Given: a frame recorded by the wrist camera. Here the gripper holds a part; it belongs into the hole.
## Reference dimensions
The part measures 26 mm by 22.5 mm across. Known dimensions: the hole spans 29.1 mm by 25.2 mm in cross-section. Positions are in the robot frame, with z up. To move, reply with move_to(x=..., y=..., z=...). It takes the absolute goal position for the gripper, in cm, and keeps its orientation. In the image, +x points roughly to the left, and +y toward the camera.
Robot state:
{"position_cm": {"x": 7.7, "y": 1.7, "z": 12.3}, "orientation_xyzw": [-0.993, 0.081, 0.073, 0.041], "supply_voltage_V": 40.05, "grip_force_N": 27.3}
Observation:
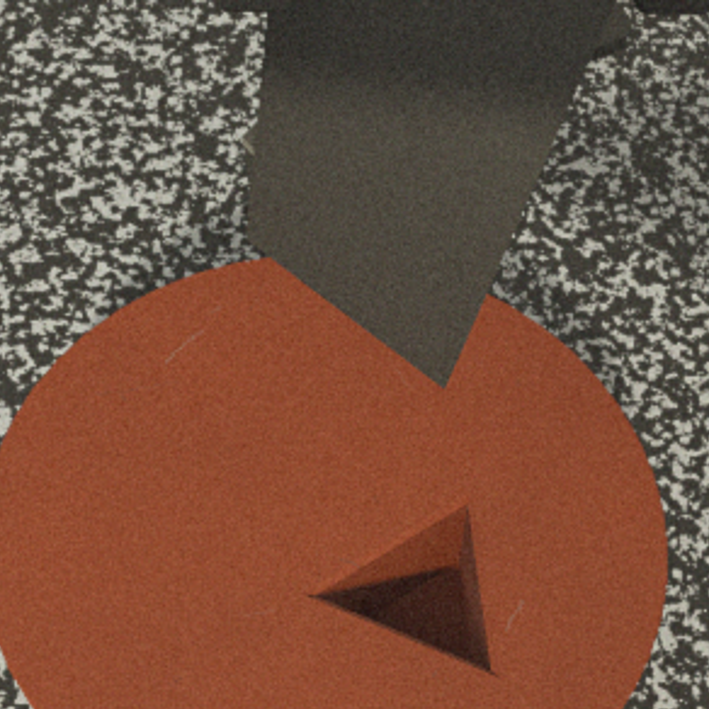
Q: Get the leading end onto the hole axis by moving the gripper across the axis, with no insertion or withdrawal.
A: move_to(x=7.2, y=3.0, z=12.3)

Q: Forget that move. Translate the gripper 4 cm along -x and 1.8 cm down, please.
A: move_to(x=3.7, y=1.7, z=10.5)
